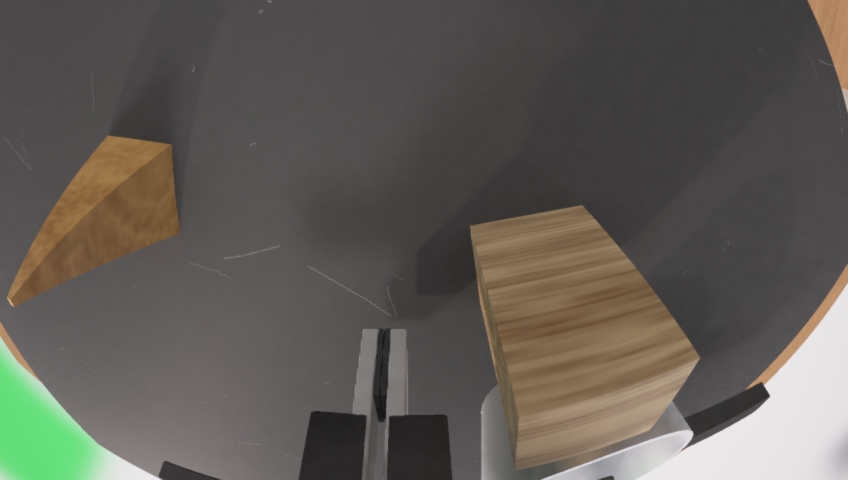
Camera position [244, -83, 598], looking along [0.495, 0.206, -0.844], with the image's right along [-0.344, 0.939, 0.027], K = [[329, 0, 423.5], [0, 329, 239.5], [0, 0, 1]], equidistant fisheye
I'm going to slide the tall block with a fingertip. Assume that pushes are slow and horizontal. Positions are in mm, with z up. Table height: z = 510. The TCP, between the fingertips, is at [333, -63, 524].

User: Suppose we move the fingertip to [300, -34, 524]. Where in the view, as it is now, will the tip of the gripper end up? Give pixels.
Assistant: [505, 298]

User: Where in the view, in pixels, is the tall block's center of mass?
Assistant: [560, 324]

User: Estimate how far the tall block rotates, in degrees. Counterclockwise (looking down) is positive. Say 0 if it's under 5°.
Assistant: 0

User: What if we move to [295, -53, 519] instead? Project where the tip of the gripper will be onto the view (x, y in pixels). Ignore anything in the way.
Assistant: [455, 261]

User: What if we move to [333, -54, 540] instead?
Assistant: [410, 387]

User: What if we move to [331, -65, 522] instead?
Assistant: [382, 334]

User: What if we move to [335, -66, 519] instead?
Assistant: [377, 336]

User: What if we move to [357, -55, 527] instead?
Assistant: [387, 389]
